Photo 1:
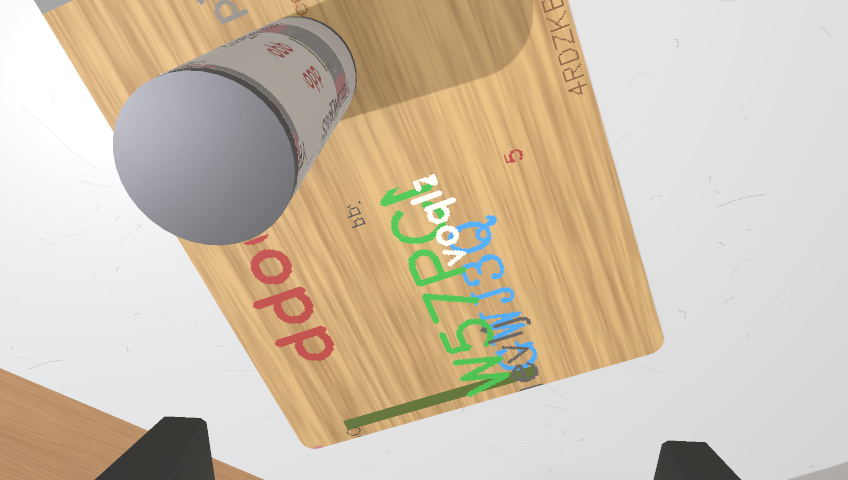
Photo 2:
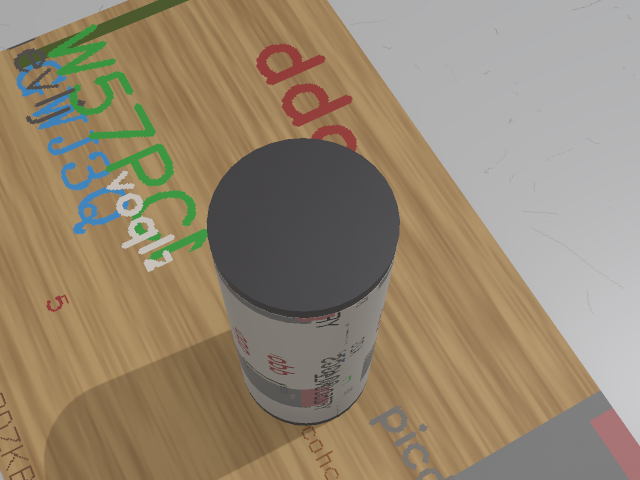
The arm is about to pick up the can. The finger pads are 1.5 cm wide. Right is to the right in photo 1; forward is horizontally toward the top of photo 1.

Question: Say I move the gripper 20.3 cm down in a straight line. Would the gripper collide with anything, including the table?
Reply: Yes
